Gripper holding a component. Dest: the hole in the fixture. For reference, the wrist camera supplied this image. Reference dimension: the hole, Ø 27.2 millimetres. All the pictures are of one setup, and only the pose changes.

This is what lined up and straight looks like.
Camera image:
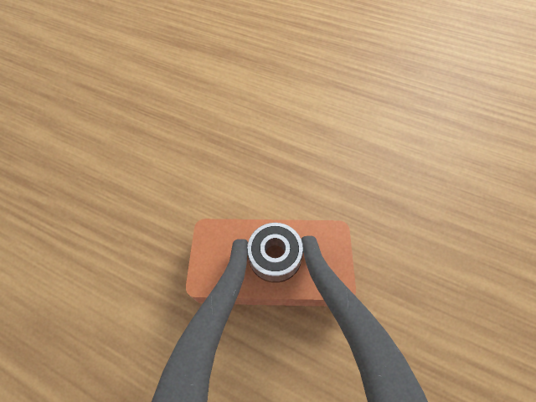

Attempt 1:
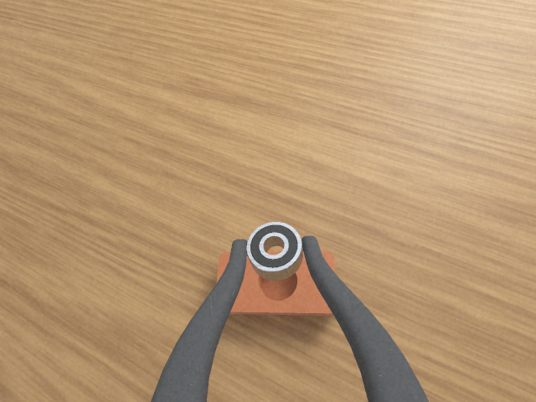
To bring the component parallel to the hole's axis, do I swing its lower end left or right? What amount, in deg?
0°
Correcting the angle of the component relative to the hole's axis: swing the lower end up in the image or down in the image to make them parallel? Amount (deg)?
up, 11°
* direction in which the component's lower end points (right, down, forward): [0.14, 0.58, 0.80]

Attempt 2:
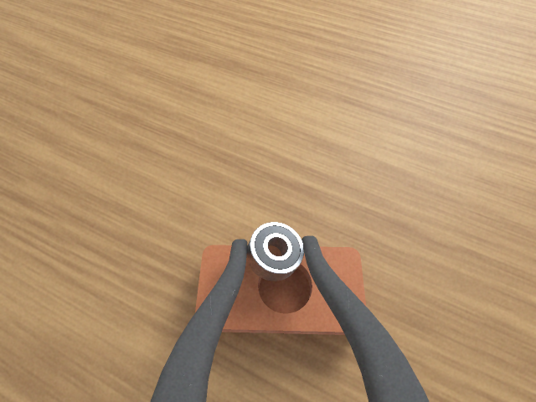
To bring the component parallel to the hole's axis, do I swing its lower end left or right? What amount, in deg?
right, 15°
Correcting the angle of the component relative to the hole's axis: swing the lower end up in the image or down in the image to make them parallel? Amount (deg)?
up, 6°
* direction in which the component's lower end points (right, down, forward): [-0.24, 0.53, 0.81]

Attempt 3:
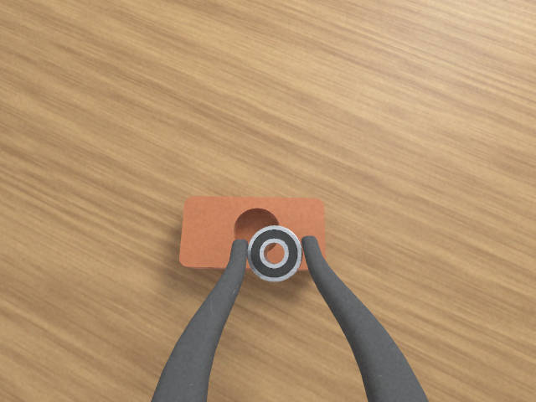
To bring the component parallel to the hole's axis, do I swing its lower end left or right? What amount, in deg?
left, 8°
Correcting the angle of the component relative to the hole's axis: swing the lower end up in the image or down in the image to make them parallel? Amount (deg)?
down, 5°
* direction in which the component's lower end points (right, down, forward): [0.15, 0.19, 0.97]

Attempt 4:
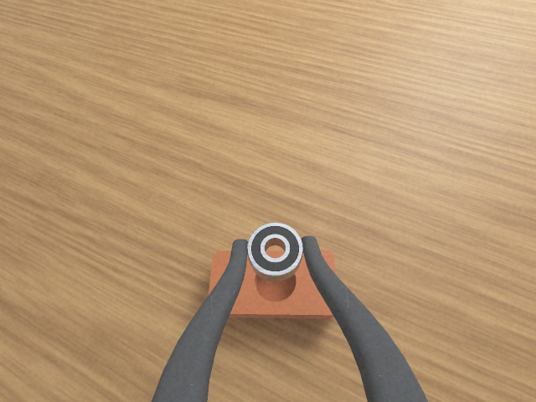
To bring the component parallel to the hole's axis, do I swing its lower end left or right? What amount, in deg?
right, 4°
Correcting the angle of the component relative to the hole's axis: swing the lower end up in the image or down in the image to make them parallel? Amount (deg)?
0°
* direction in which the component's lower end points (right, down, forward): [0.02, 0.47, 0.88]

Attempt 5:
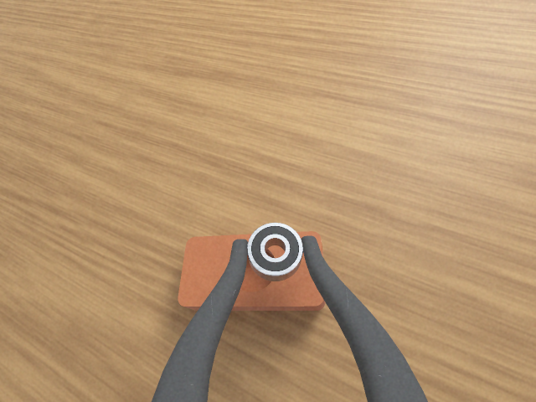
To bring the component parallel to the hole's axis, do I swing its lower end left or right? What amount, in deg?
right, 10°
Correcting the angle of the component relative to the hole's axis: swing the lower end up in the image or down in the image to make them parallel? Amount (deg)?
up, 1°
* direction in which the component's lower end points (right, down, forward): [0.02, 0.47, 0.88]

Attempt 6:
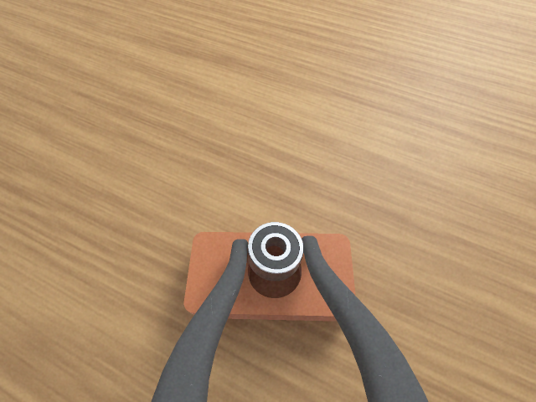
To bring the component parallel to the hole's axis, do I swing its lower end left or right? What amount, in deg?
right, 5°
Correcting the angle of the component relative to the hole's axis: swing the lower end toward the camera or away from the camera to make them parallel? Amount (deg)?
away, 5°
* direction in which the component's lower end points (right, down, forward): [-0.06, 0.54, 0.84]

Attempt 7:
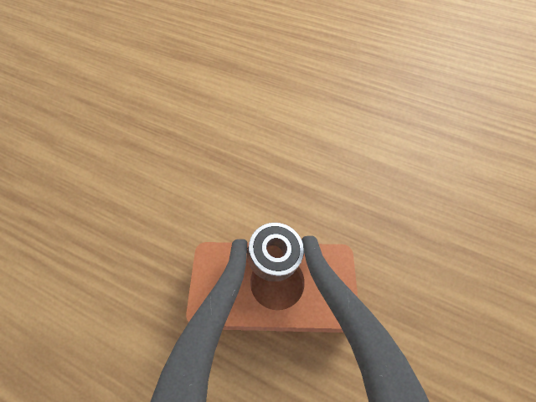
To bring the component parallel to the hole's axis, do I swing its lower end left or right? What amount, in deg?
right, 10°
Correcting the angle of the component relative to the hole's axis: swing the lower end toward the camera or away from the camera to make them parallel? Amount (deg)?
away, 1°
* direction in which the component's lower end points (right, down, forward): [-0.15, 0.48, 0.87]
